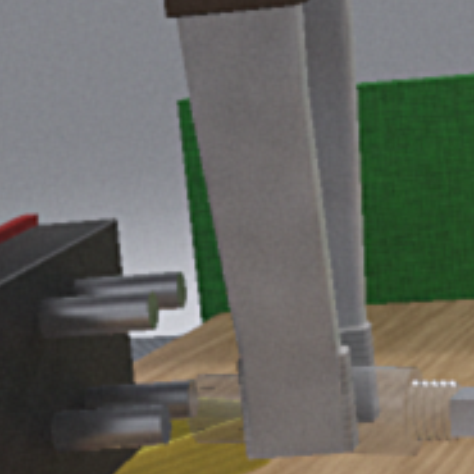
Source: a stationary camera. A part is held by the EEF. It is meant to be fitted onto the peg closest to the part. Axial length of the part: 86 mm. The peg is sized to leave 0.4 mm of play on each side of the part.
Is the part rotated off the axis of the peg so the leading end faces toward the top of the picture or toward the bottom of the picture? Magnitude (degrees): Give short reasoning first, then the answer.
Leading end at (199, 408)
50 mm back along its center line: (391, 410)
If it were straight, that would be at (396, 394)
The difference has a component of 16.1 px toward the bottom of the picture
At about 4.13 px/mm, that's 16.1 / 4.13 = 3.9 mm
Its tail end leans asin(3.9 / 50) = 4° that way, so its leading end points toward the top of the picture
Answer: 4 degrees up

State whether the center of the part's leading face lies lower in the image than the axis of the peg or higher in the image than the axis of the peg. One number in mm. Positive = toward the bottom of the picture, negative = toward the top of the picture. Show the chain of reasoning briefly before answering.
Leading end at (199, 408), peg at (193, 398)
Gap along the axis ≈ 3.4 mm
Pushed straight on, it lands at (186, 409)
Its miss has a component of 10.1 px toward the bottom of the picture
Scale that way ≈ 4.03 px/mm
Offset = 10.1 / 4.03 = 2.5 mm
Answer: 2.5

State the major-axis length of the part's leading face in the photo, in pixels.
69

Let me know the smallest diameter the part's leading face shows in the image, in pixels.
24

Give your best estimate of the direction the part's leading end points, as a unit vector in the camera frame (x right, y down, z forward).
[-0.96, 0.04, 0.27]

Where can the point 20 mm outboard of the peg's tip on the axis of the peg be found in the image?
(270, 393)
